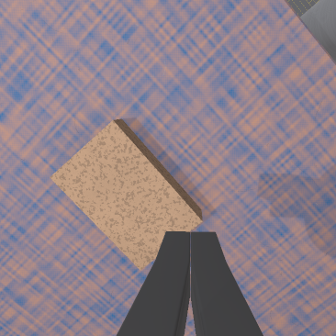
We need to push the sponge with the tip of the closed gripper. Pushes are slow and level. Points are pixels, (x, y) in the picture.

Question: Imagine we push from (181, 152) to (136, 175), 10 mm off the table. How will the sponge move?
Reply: It slides, and turns counterclockwise by about 15° (seen from above).
